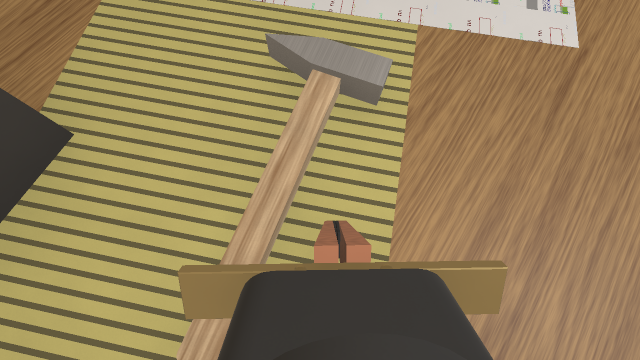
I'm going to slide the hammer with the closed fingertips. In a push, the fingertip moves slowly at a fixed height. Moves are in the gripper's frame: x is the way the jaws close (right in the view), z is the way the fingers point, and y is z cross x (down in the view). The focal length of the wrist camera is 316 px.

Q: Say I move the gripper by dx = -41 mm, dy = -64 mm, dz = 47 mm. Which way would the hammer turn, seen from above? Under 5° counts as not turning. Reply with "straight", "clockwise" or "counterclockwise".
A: clockwise
